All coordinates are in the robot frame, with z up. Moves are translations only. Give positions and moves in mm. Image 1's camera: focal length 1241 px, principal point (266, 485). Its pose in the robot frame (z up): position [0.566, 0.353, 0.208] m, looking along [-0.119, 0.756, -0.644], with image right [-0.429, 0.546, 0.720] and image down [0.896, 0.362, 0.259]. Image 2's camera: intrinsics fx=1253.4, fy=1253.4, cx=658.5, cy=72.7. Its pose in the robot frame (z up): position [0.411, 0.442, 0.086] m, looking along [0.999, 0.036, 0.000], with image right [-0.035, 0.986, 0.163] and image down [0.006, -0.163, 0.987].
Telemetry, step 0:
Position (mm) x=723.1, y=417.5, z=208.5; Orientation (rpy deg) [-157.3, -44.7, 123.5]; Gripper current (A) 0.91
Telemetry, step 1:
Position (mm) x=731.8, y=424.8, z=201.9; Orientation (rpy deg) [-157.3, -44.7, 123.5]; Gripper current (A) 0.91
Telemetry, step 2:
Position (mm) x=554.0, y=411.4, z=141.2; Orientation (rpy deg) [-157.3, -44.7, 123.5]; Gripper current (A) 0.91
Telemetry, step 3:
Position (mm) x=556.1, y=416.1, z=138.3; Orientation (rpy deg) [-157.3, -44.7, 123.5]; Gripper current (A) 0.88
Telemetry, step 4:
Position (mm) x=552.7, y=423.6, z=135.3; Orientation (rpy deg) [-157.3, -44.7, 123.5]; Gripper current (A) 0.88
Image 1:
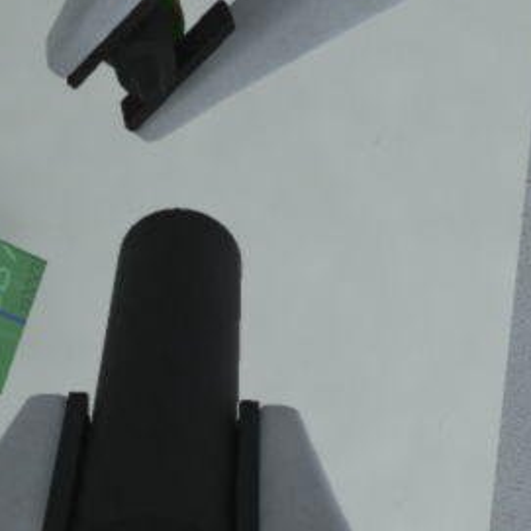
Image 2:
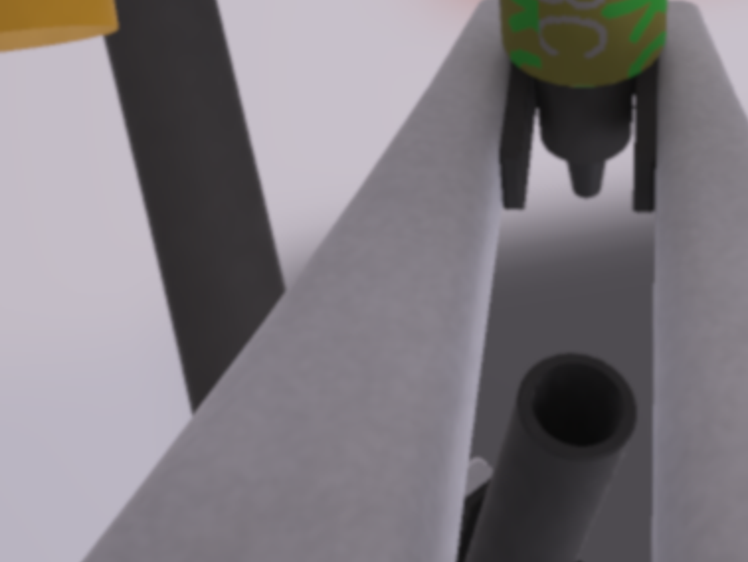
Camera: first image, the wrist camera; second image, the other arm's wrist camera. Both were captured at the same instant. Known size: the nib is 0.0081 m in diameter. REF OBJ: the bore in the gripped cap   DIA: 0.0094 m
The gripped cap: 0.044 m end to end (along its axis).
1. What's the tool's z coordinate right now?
135.3 mm

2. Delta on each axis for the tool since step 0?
x=-170.4, y=6.1, z=-73.2

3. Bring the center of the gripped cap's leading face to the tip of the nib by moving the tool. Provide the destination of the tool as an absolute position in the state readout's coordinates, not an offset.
x=531.9, y=428.7, z=112.7
